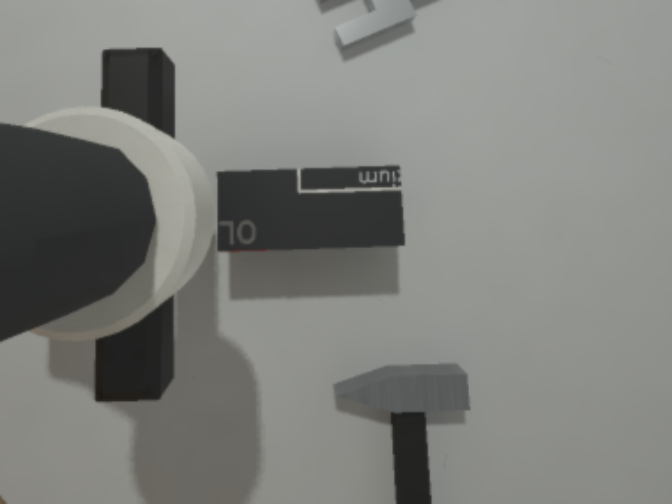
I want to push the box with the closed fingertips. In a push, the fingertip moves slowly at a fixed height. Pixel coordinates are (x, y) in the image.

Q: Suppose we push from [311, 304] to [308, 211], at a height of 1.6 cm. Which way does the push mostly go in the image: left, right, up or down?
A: up

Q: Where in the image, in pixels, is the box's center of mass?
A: [308, 207]

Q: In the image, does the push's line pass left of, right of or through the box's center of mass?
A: Through it

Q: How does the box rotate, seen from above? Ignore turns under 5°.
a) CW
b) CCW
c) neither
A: c
